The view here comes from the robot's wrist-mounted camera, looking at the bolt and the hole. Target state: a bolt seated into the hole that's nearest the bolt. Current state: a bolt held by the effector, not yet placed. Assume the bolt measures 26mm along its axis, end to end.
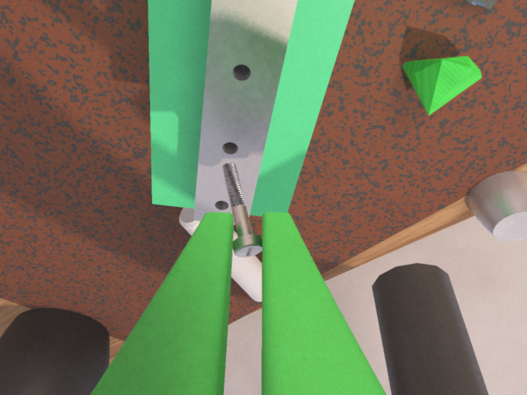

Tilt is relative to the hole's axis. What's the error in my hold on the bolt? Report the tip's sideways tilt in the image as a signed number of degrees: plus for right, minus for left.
-15°
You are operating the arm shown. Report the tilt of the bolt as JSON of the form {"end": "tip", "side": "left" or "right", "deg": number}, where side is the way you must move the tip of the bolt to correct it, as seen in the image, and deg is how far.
{"end": "tip", "side": "right", "deg": 15}
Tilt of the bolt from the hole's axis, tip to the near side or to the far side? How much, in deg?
13 deg to the near side
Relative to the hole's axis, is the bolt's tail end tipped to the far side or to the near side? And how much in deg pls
13 deg to the far side
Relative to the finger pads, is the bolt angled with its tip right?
No
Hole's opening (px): (230, 148)
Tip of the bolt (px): (228, 165)
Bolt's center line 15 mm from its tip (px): (240, 212)
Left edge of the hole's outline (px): (222, 147)
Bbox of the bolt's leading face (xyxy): [221, 161, 235, 170]
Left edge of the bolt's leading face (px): (221, 166)
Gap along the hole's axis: 8.1 mm
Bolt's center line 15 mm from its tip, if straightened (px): (225, 205)
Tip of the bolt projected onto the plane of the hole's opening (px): (230, 146)
